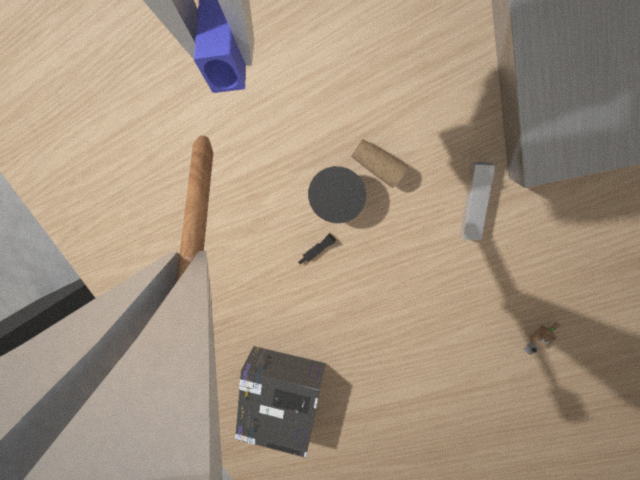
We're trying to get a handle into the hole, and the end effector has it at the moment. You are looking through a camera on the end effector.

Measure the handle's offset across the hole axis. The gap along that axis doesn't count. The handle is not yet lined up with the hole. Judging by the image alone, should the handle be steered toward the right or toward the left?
Toward the right
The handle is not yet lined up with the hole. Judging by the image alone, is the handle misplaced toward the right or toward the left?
Toward the left
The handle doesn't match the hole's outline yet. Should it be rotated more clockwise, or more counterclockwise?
It should be rotated more counterclockwise.
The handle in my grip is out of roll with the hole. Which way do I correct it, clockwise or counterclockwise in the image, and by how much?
Counterclockwise, by 11°.
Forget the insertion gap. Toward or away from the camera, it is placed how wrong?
Too far away from the camera
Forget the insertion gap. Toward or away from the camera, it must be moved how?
Toward the camera
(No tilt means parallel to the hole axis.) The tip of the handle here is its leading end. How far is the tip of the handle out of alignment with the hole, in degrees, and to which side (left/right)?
2 degrees, right
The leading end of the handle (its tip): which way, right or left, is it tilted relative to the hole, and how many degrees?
Right, 2°
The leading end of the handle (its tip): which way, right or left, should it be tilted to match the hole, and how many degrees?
Left, 2°
